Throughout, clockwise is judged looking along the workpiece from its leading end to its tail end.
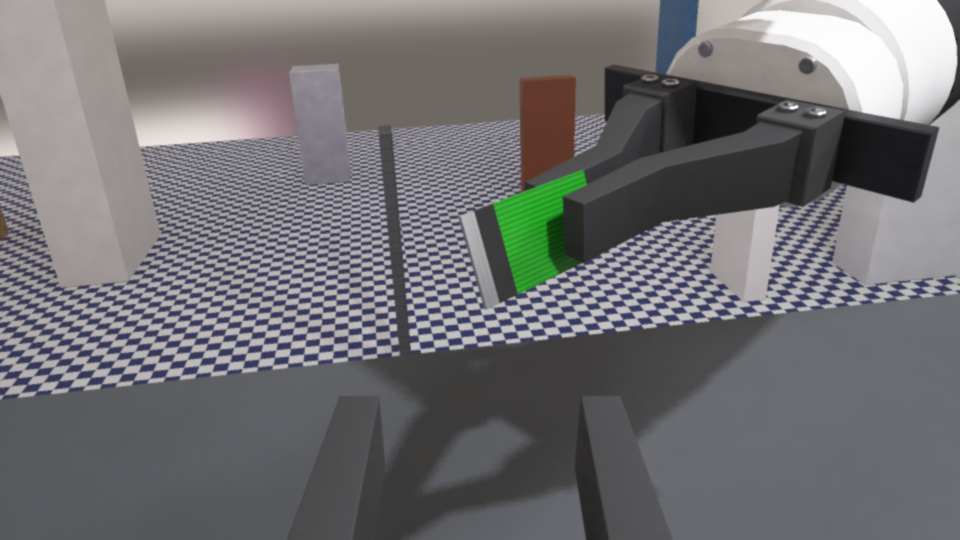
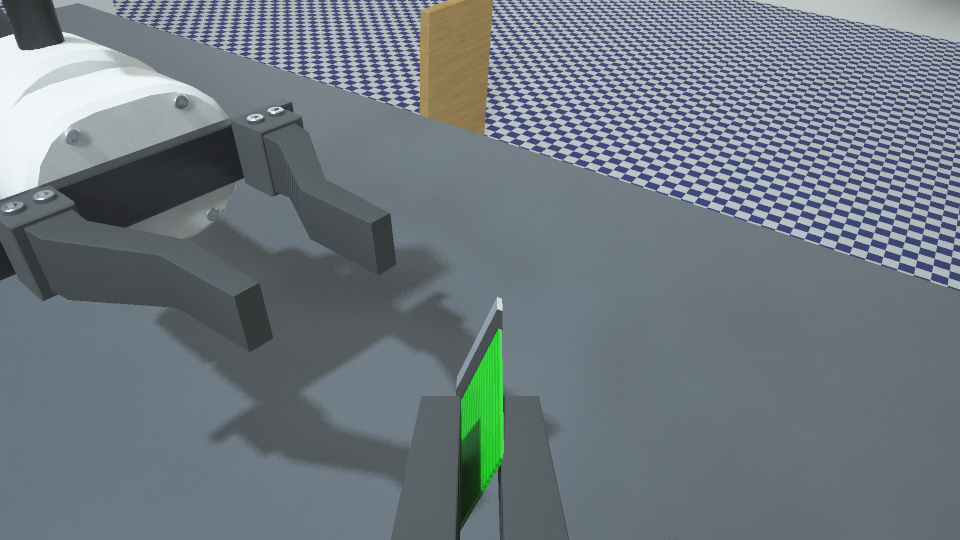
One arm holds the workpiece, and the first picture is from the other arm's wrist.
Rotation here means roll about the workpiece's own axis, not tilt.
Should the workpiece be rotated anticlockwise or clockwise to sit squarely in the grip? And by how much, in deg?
clockwise, 21°

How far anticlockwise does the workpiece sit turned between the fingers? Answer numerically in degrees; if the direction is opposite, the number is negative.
+21

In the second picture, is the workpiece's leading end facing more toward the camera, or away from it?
away
